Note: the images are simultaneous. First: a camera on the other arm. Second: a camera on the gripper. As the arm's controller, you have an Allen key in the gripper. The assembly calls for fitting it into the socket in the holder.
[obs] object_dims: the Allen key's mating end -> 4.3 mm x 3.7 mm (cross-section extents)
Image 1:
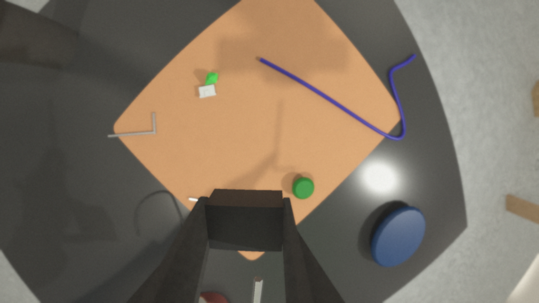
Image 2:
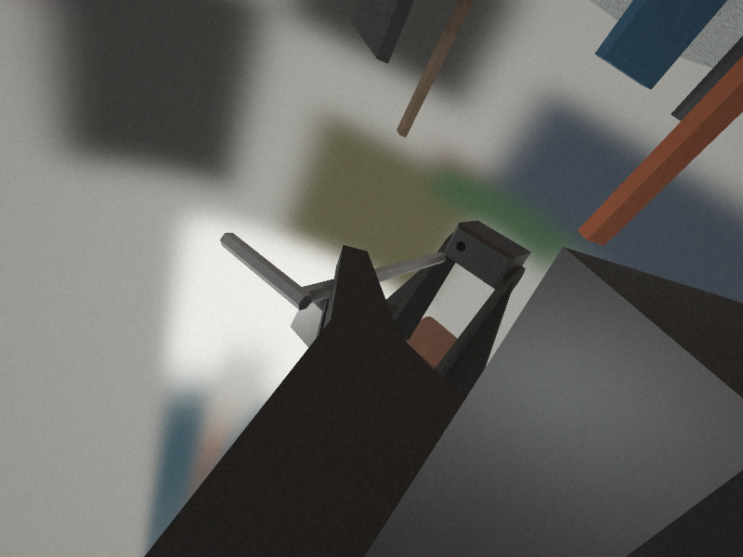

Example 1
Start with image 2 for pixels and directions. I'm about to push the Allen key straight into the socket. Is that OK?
Not yet. Swing the Allen key's back end 6 degrees farther from the camera, pivoting on its leading end. Turn it 2 degrees clockwise, as seen from its back end. Shift the Allen key 3 mm up in the image and 2 mm farther from the camera. Then push it straight in.
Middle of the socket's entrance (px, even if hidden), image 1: (265, 242)
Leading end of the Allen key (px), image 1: (258, 279)
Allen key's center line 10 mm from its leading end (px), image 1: (256, 291)
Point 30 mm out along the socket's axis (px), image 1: (265, 290)
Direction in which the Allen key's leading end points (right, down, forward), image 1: [0.09, -0.96, -0.28]
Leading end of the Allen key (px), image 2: (441, 257)
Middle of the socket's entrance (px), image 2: (460, 246)
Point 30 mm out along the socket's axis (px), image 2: (424, 254)
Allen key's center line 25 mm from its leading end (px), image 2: (411, 265)
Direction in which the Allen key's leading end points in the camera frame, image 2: [0.56, -0.16, 0.81]
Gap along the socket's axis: 22 mm
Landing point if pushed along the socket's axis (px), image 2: (466, 251)
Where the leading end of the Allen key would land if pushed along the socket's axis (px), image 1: (257, 243)
